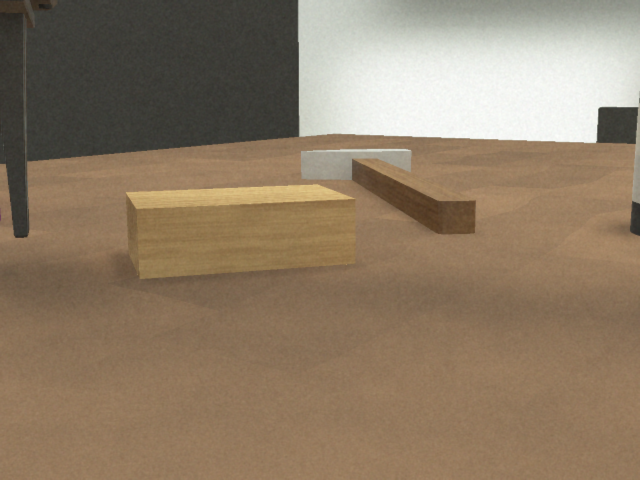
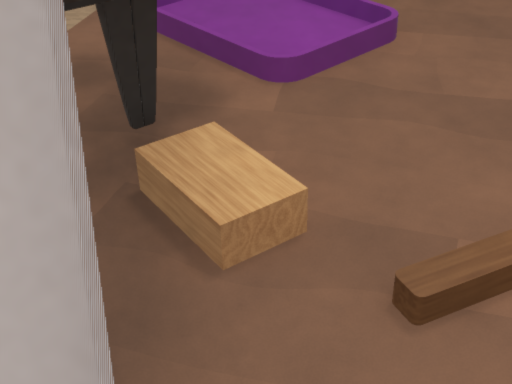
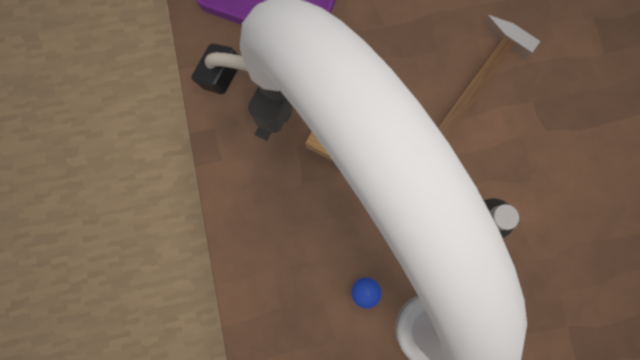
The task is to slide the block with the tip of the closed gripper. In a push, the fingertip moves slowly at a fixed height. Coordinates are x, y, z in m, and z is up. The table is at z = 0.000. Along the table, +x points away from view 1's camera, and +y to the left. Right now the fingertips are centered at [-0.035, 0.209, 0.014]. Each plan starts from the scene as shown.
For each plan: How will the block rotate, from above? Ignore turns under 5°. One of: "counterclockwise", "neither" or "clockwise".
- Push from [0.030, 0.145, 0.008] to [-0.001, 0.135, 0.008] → neither
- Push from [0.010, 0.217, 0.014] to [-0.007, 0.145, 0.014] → neither
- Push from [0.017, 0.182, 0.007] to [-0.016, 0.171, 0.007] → counterclockwise
